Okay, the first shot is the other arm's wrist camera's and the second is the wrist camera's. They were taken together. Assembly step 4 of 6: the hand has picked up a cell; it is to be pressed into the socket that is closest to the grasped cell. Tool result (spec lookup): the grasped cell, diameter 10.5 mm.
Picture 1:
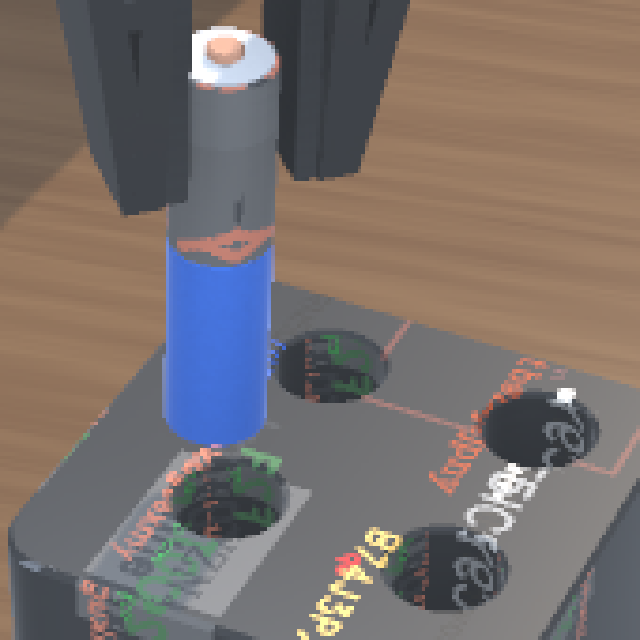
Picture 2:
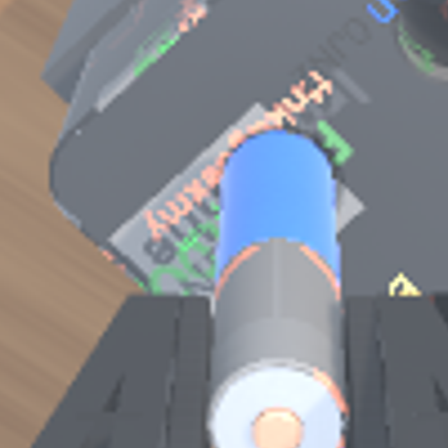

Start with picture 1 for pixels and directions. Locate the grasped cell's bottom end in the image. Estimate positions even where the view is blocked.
(215, 415)
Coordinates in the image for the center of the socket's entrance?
(227, 497)
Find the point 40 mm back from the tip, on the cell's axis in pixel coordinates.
(223, 91)
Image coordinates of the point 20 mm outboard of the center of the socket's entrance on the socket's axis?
(225, 344)
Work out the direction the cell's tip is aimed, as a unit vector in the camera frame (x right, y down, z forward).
[-0.03, 0.78, 0.63]
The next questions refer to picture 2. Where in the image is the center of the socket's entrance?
(279, 186)
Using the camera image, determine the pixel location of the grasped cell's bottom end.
(277, 182)
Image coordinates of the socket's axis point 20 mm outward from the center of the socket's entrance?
(274, 272)
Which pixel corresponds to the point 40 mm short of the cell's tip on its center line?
(277, 398)
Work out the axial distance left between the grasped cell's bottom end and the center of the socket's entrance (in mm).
8.0 mm
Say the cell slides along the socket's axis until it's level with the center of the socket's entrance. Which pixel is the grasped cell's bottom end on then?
(279, 151)
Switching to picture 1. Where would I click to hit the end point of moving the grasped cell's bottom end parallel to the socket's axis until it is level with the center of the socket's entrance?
(216, 475)
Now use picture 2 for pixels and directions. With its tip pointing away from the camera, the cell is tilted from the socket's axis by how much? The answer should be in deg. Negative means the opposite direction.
-2
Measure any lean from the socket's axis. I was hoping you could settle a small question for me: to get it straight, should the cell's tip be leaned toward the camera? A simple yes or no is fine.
No
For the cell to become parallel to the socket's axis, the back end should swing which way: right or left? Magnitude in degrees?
Left, 2°
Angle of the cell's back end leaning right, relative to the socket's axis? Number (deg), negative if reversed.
2
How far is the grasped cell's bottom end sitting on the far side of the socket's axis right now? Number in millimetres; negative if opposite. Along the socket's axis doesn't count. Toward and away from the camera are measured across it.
-3.7
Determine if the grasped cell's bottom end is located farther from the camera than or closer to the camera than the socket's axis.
Closer
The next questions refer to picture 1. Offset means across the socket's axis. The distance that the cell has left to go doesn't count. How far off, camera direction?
3.6 mm too far from the camera.
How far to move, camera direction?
3.6 mm toward the camera.
